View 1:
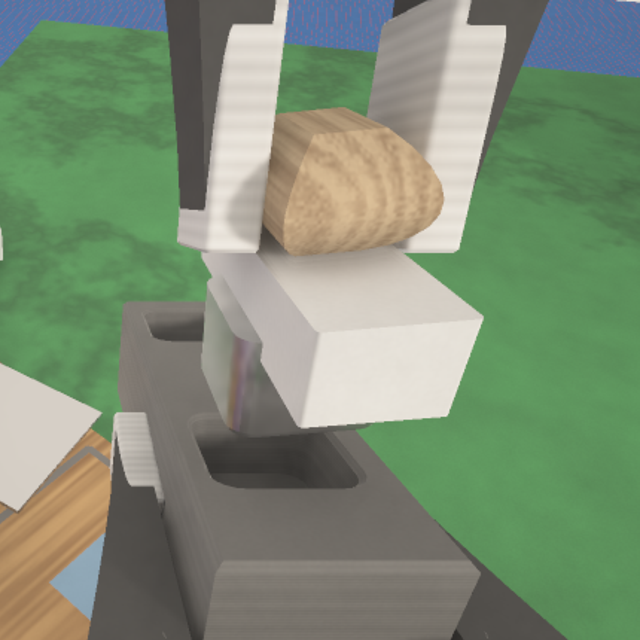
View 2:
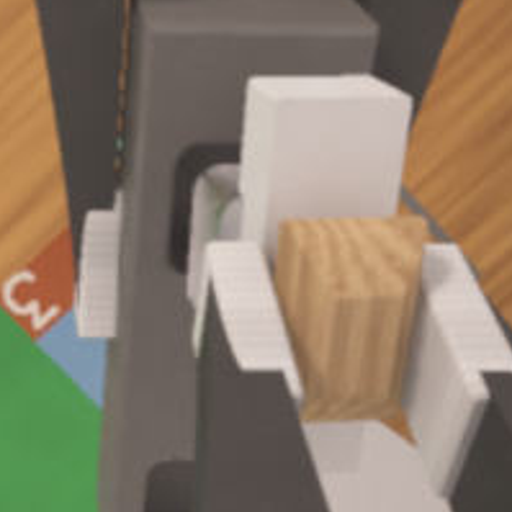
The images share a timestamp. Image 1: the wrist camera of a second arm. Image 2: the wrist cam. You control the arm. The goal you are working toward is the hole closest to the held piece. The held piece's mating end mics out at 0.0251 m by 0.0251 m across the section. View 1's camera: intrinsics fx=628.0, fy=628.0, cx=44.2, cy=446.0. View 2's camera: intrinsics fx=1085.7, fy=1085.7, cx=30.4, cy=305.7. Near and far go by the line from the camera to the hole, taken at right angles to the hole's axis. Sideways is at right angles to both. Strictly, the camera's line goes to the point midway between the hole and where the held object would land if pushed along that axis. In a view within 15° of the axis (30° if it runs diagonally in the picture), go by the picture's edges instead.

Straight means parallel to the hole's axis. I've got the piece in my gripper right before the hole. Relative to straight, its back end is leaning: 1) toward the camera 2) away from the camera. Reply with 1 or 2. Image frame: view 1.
1
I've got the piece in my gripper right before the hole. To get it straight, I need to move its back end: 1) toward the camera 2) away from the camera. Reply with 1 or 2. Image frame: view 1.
2
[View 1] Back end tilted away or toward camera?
toward
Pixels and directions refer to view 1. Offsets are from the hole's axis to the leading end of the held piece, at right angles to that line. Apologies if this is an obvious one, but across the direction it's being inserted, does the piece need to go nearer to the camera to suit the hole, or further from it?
further
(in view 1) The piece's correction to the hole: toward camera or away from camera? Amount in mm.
Away from camera, 2.2 mm.
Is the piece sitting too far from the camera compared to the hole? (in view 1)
No
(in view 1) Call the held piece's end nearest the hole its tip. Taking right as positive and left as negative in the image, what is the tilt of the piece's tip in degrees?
2°
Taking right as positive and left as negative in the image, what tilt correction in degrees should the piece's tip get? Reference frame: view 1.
-2°
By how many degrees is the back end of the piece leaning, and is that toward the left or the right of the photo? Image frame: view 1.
2°, toward the left.
